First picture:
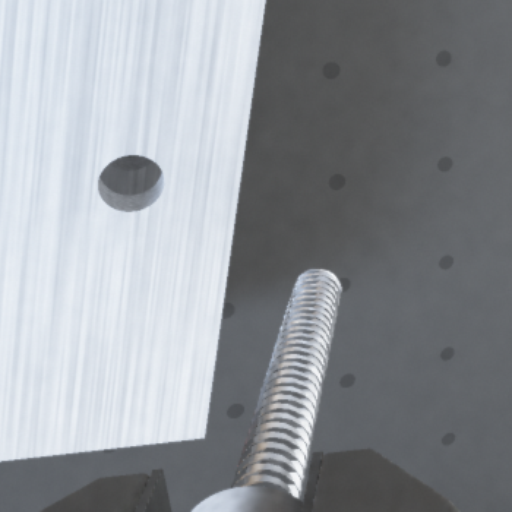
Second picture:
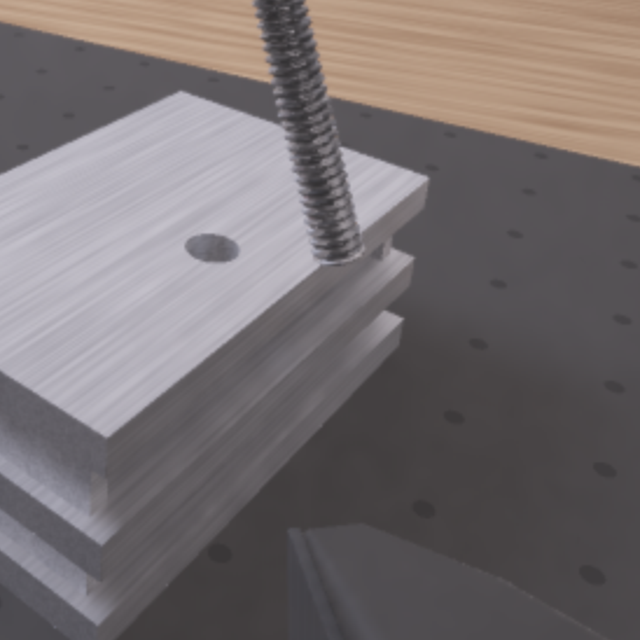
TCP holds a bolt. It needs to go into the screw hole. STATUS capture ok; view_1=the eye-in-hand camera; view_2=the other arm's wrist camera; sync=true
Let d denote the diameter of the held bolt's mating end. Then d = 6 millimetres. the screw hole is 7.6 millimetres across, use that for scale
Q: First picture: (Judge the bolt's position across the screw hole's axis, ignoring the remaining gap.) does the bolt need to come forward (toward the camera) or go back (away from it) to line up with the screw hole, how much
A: forward, 15.5 mm
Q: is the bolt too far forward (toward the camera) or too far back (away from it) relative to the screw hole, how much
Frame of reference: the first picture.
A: too far back, 15.5 mm
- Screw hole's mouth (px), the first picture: [131, 183]
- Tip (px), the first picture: [318, 287]
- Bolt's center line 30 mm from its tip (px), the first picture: [272, 466]
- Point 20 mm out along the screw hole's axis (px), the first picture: [133, 254]
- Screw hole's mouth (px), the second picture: [212, 248]
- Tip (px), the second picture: [339, 255]
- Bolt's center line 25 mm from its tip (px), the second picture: [289, 46]
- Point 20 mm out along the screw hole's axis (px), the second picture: [224, 115]
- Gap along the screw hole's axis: 12.4 mm
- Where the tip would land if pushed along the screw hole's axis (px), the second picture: [325, 345]
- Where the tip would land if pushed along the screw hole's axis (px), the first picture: [298, 245]
